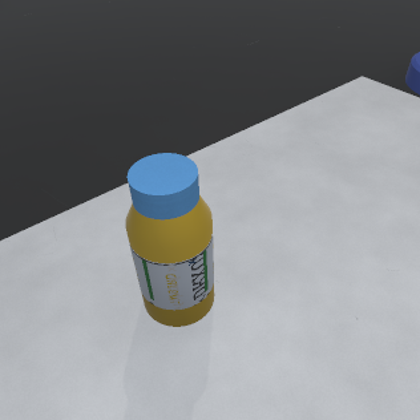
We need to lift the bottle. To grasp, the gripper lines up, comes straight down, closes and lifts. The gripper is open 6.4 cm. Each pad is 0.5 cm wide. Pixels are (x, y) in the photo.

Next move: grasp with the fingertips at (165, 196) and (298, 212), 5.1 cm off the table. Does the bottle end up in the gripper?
No.
